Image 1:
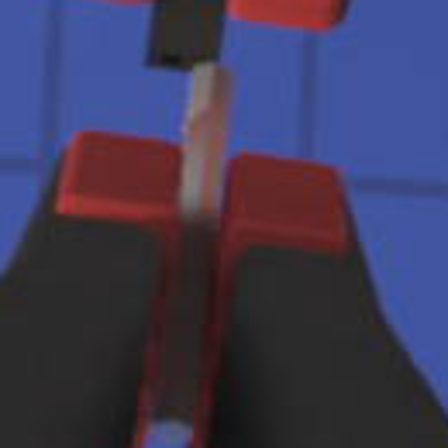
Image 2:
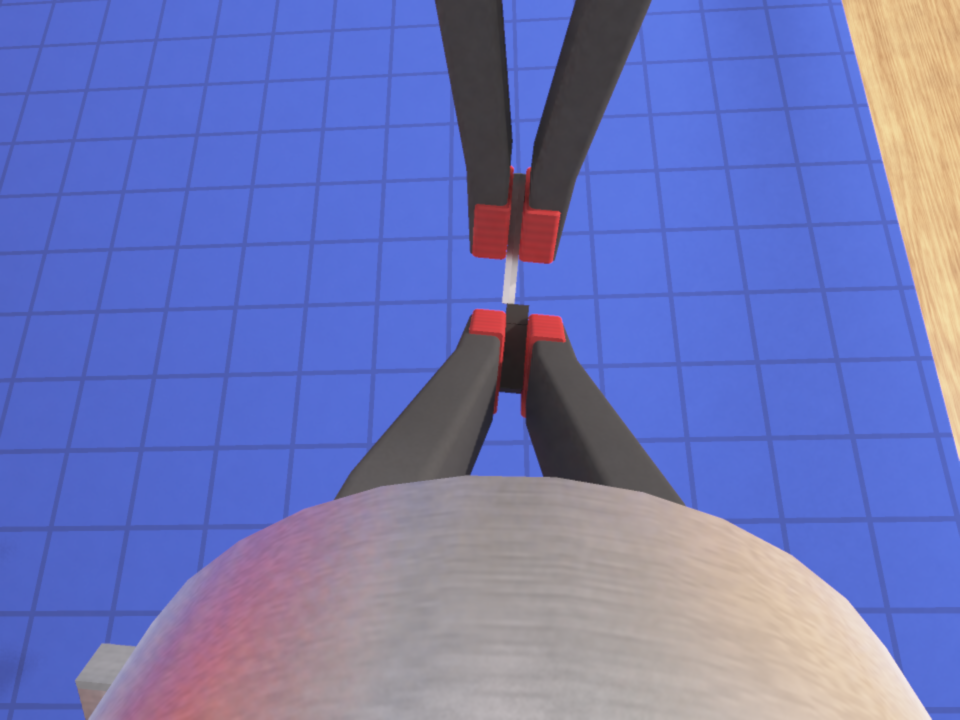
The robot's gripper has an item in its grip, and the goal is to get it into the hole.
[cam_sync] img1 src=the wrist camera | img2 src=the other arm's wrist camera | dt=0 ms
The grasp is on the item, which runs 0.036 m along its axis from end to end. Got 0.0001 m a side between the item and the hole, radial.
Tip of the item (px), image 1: (211, 74)
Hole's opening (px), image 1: (181, 61)
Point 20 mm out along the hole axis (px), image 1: (148, 290)
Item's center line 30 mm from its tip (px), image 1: (177, 372)
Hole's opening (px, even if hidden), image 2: (517, 308)
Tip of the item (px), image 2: (508, 303)
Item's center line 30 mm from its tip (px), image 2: (518, 194)
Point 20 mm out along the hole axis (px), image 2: (522, 242)
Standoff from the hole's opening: 0.8 mm
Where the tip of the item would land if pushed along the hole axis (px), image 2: (507, 306)
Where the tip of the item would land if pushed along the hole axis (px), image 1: (213, 65)
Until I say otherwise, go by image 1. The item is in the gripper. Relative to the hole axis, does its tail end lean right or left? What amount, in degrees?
Right, 0.9°
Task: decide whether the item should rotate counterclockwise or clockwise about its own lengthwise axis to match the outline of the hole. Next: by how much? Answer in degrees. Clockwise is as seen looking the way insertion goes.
Hard to tell from this view: somewhere between 21.0° clockwise and 15.0° counterclockwise. A closer look or another angle would help.
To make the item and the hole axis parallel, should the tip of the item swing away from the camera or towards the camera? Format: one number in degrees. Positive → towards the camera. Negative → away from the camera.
24.3
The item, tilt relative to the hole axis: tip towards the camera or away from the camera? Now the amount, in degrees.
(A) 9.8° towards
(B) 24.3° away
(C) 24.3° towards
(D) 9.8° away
B
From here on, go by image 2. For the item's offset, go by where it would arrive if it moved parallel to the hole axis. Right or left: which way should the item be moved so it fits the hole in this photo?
right
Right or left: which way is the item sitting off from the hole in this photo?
left
